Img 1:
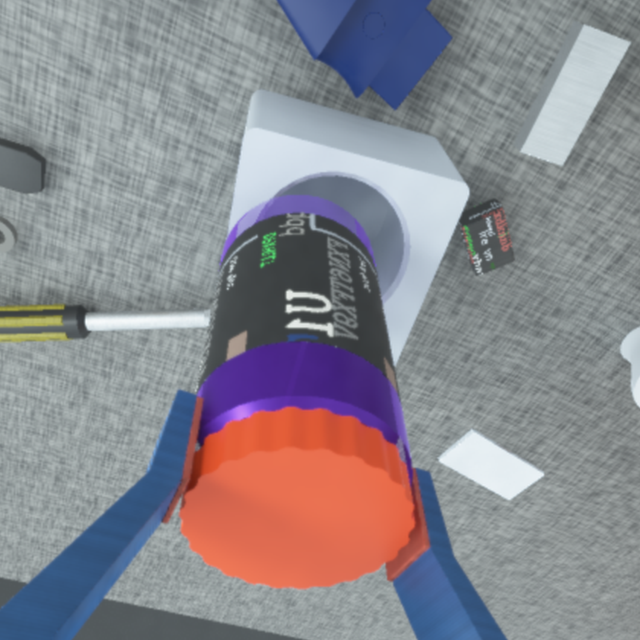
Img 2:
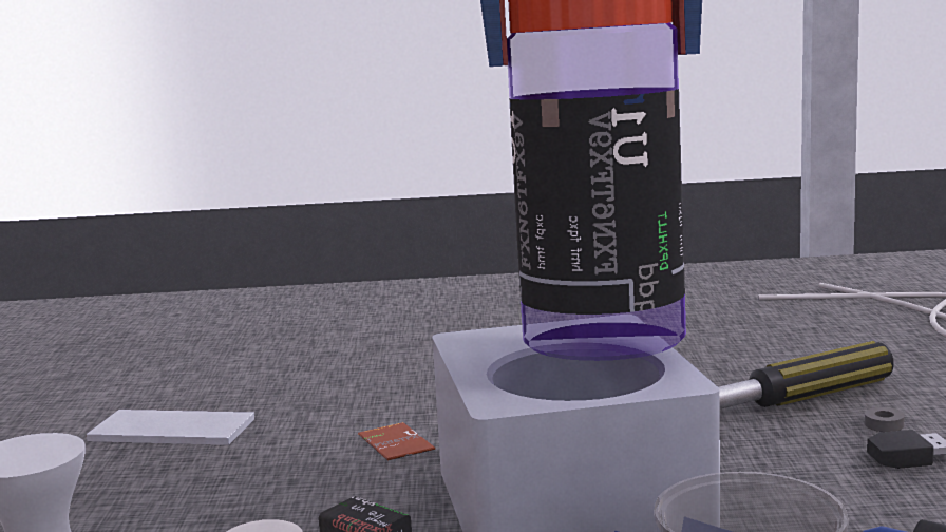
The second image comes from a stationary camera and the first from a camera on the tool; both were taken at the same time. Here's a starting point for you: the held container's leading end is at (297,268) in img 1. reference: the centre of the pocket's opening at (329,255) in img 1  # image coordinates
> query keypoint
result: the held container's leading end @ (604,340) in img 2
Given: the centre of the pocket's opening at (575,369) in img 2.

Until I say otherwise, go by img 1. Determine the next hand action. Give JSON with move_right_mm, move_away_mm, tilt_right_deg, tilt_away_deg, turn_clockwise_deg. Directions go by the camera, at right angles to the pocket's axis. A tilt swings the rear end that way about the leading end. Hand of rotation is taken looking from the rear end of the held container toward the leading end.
{"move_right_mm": 12.5, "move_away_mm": 0.0, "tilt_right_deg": 1, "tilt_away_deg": -3, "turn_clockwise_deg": 0}
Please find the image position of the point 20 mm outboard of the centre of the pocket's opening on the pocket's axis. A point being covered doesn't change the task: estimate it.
(332,280)
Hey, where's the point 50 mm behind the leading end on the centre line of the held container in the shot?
(297,347)
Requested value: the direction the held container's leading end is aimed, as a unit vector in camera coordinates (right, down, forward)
[0.00, -0.71, 0.70]
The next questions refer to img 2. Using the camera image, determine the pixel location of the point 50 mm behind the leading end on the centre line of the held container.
(598,200)
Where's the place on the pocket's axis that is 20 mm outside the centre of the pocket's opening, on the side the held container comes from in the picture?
(573,314)
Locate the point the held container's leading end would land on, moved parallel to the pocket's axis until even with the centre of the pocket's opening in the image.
(604,362)
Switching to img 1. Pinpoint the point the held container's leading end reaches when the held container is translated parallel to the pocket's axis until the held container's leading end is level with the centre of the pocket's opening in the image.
(297,258)
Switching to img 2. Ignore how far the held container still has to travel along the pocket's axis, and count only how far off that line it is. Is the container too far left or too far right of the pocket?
right
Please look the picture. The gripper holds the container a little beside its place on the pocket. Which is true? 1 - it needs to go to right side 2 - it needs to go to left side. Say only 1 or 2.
2
